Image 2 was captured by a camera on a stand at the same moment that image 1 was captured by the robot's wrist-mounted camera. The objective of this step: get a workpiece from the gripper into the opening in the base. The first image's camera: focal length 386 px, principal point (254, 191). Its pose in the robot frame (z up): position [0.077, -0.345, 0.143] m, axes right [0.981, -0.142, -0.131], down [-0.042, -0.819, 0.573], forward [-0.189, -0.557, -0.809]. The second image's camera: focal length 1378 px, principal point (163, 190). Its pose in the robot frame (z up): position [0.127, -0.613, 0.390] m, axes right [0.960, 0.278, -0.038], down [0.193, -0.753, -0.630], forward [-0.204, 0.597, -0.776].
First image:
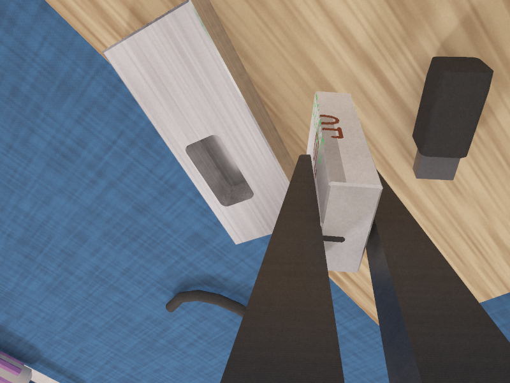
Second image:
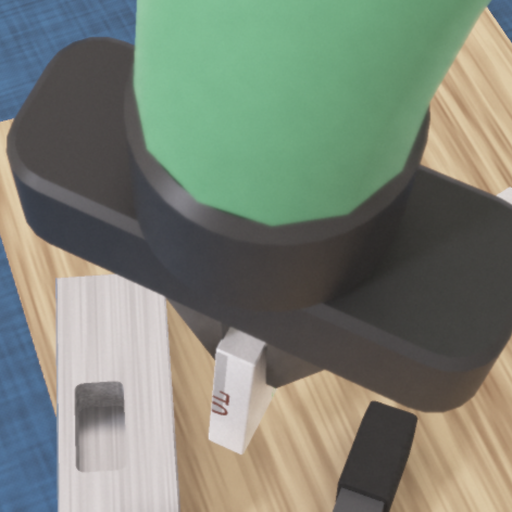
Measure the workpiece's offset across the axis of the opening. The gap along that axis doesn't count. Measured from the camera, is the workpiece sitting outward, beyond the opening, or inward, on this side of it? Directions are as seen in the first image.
Inward
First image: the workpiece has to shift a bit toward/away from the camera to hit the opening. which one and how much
away, 26.9 mm
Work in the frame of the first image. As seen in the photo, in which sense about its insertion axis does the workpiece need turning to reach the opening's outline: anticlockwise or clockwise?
anticlockwise
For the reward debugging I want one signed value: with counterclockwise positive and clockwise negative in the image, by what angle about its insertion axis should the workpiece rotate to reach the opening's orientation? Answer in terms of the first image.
30°
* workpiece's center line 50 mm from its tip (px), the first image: (343, 223)
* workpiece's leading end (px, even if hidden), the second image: (244, 412)
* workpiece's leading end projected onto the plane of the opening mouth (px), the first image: (326, 128)
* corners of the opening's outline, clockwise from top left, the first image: (182, 147), (217, 132), (255, 196), (223, 208)
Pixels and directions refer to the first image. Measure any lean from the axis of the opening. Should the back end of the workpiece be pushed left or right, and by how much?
Left, 4°
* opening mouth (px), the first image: (220, 172)
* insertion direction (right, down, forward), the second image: [0.04, 0.63, 0.78]
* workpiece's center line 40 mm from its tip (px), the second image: (252, 344)
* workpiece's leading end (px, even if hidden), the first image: (326, 129)
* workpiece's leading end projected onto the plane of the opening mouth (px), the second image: (244, 413)
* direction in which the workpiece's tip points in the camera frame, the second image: [-0.02, 0.61, 0.80]
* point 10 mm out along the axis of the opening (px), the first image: (214, 187)
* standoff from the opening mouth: 0.5 mm
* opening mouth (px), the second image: (100, 425)
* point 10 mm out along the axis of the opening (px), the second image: (97, 409)
